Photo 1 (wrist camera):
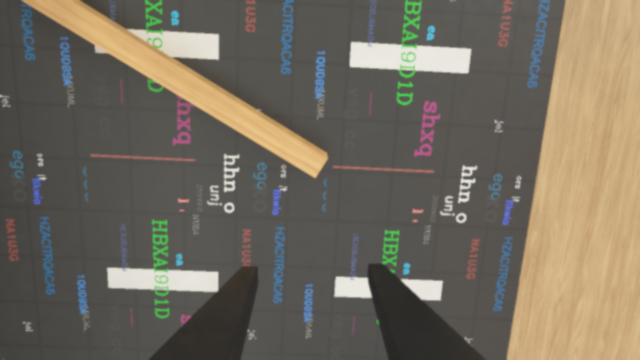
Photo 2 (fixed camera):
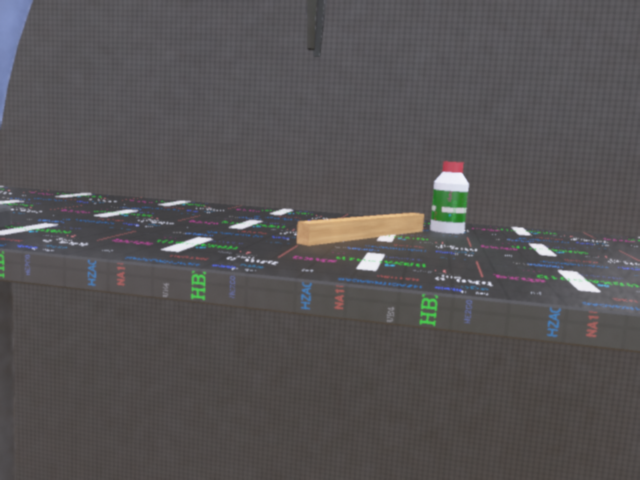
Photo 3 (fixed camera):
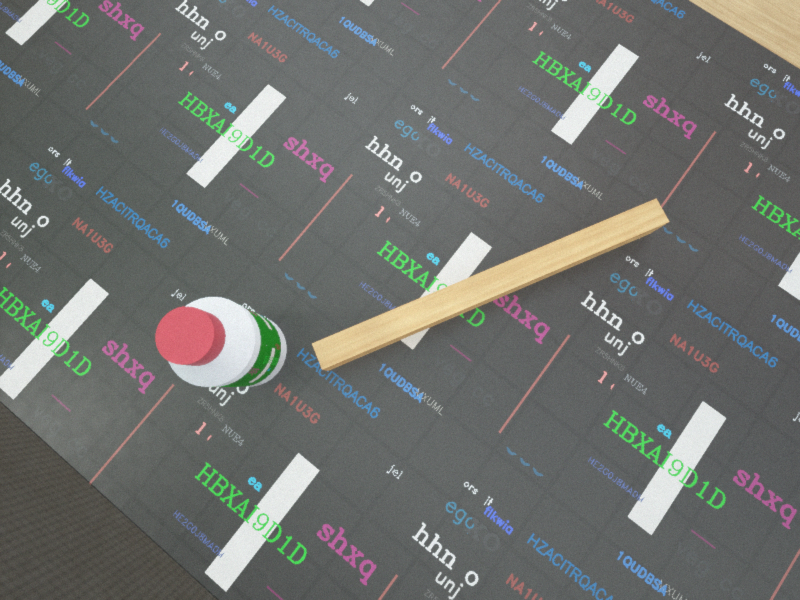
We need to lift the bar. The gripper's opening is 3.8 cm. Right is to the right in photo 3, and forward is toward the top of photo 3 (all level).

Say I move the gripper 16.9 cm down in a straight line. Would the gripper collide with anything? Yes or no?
No
